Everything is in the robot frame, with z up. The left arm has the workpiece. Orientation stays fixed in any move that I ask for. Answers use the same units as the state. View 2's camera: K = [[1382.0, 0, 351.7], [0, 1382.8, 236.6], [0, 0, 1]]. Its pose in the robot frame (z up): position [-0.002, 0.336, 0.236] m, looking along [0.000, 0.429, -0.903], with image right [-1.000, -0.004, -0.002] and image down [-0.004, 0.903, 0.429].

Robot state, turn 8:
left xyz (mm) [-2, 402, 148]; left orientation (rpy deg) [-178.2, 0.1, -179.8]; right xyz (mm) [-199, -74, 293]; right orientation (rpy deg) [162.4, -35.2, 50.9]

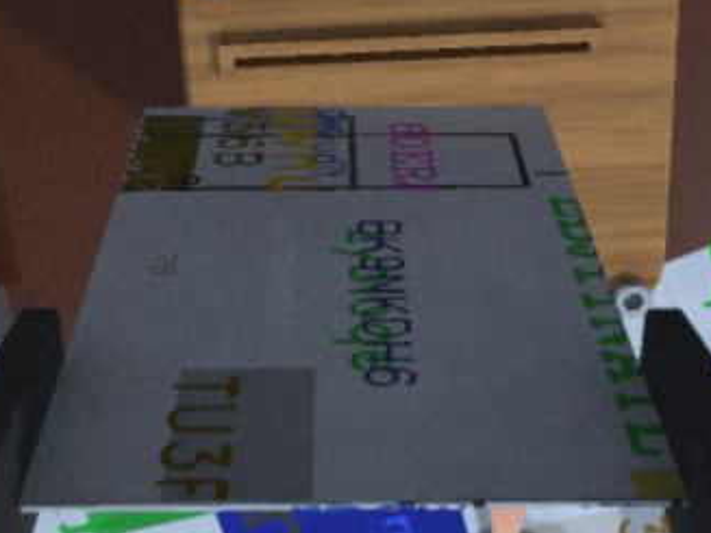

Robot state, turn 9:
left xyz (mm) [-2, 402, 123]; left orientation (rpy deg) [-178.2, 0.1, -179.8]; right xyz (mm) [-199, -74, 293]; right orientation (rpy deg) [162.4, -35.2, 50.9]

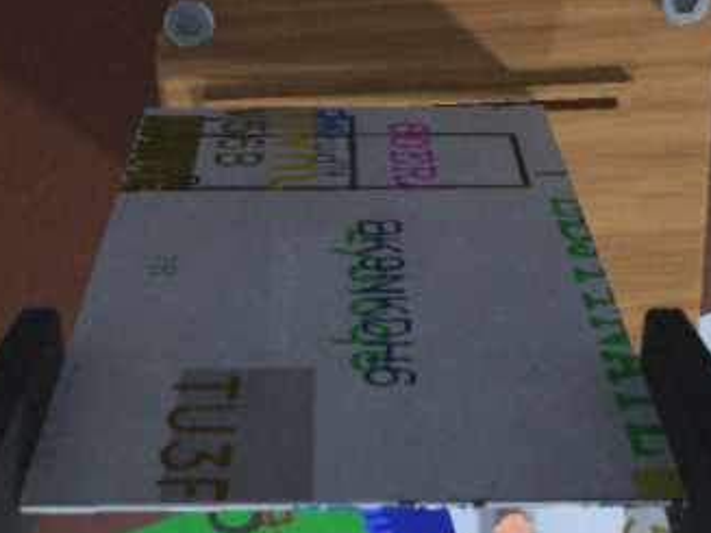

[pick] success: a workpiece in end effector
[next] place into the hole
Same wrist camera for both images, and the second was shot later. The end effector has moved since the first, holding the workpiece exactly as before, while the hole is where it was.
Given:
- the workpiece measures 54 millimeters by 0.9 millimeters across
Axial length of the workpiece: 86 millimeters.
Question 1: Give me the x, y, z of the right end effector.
[-199, -74, 293]
